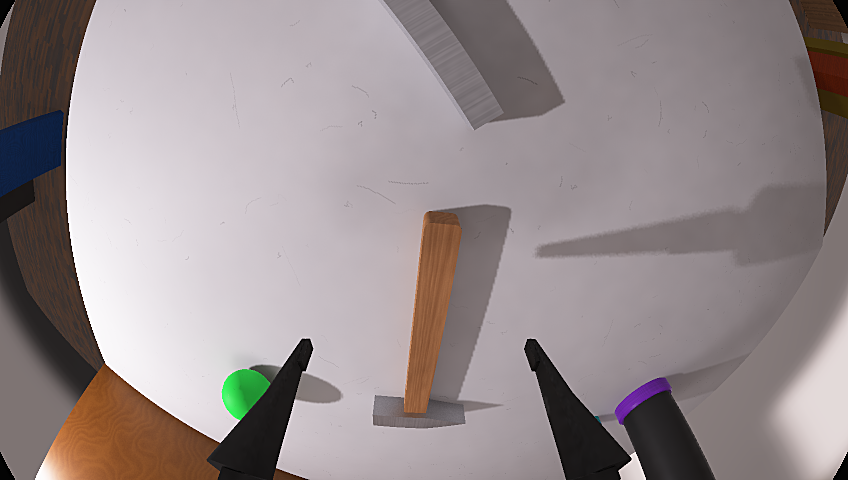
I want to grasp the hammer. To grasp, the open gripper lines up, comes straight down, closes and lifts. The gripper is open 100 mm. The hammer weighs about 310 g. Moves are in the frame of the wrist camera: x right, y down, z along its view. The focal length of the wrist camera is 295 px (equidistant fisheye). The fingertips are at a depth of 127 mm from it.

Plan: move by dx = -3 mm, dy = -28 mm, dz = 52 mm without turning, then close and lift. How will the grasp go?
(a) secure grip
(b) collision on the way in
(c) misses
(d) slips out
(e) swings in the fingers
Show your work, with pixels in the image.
Open fingertips: [335, 273] and [495, 273]
Their height above the table: 7 mm
Way in: clear.
The fingers overlap it by 10 mm from their tips.
Width at the pads: 20 mm
Once gripped, the pads press on it head-on.
Weight: about 310 g
Center of mass: [412, 406], 148 mm horizontally from the middle of where it's gripped
That's more twist than the pads can resist.
Answer: e

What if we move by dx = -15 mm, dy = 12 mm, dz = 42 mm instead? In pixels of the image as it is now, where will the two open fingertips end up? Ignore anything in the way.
[315, 337] and [477, 340]

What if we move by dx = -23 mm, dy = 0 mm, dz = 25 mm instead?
[290, 325] and [468, 330]

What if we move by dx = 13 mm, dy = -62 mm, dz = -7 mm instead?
[328, 207] and [561, 209]

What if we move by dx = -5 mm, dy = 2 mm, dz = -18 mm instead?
[286, 360] and [527, 362]

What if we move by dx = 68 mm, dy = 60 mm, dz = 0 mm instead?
[454, 449] and [616, 421]

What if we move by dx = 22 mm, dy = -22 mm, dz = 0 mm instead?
[354, 300] and [569, 296]

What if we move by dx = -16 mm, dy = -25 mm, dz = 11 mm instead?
[288, 286] and [489, 289]

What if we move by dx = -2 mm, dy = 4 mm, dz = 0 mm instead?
[309, 350] and [520, 351]
